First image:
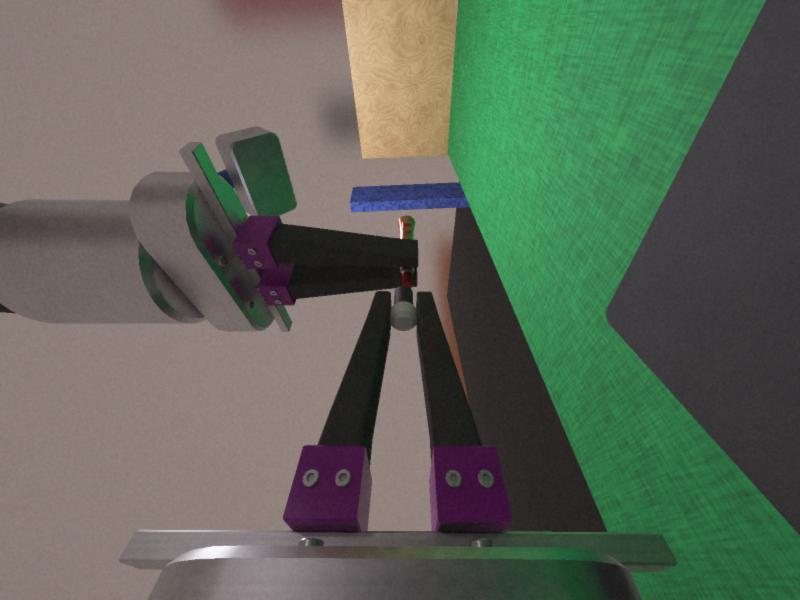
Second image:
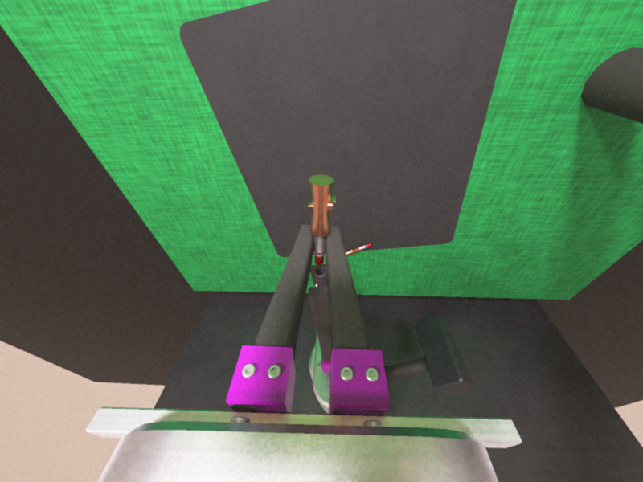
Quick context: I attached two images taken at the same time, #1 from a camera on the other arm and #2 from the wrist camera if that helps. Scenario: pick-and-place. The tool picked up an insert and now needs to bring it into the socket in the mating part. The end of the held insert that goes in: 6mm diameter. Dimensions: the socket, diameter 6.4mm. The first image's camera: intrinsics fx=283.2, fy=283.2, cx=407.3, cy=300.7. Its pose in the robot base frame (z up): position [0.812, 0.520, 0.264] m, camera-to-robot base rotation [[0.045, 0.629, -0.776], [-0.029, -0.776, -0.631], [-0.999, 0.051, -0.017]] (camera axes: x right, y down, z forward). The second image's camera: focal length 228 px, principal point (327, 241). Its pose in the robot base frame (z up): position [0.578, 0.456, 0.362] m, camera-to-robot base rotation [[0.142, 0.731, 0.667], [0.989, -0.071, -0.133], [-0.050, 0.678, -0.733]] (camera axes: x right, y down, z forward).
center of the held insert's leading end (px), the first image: (407, 285)
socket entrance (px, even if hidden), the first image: (403, 292)
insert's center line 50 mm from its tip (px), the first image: (406, 230)
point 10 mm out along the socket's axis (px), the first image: (403, 281)
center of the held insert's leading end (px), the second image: (319, 262)
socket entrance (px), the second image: (320, 271)
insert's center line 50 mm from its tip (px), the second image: (321, 194)
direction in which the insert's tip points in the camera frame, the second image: [-0.04, 0.76, 0.65]
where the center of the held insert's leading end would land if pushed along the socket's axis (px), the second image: (320, 268)
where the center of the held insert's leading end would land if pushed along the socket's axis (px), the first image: (407, 292)

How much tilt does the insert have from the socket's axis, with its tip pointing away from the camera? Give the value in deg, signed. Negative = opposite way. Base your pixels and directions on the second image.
3

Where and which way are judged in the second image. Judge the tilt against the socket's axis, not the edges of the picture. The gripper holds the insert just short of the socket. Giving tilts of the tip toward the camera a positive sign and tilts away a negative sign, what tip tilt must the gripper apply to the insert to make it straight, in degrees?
+3°

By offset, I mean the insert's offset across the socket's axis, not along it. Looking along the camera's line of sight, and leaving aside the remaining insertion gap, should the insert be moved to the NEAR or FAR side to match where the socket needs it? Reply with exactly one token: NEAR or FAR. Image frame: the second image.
NEAR

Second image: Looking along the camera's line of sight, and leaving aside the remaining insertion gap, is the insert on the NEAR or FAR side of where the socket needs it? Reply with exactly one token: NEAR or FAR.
FAR

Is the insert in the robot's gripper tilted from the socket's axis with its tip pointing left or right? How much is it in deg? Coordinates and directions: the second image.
left, 11°

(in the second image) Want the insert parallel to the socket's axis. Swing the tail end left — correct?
yes
